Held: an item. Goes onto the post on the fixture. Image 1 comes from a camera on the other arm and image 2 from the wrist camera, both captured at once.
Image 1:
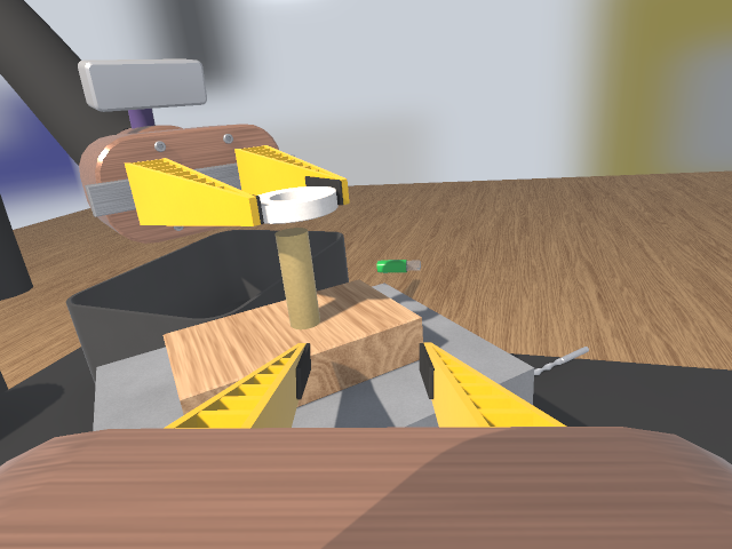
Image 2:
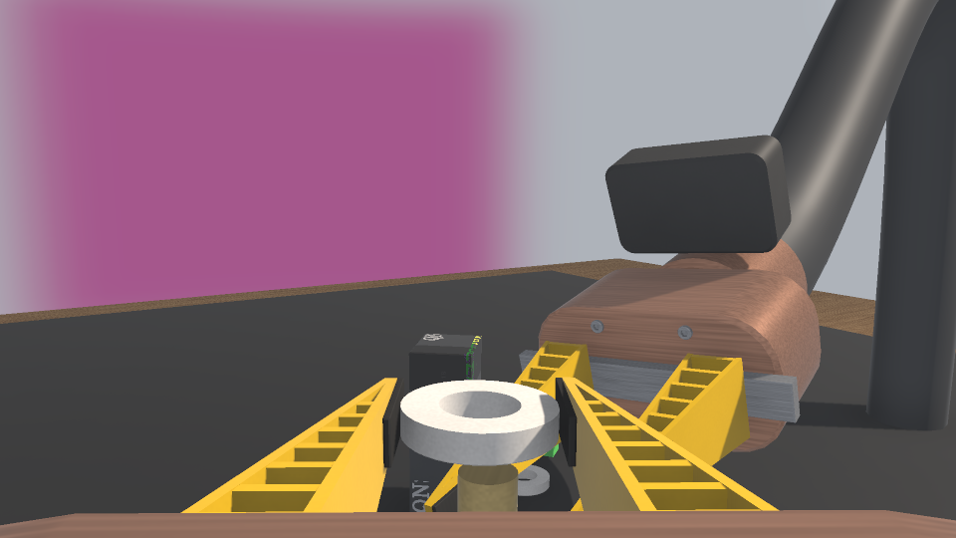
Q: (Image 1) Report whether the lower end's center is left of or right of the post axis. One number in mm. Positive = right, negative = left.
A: 2.3
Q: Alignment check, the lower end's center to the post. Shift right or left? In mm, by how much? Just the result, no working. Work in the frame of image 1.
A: Left, 2.3 mm
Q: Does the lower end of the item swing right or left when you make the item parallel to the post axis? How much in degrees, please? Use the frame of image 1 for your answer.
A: Left, 1 deg
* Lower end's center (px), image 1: (294, 212)
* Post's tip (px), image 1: (291, 232)
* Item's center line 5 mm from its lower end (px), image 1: (292, 198)
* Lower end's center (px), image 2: (479, 433)
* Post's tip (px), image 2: (488, 471)
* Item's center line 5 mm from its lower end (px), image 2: (480, 409)
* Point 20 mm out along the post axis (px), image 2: (489, 375)
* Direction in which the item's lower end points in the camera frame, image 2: [-0.02, 0.99, 0.15]
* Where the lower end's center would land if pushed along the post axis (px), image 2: (479, 468)
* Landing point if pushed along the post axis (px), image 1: (297, 231)
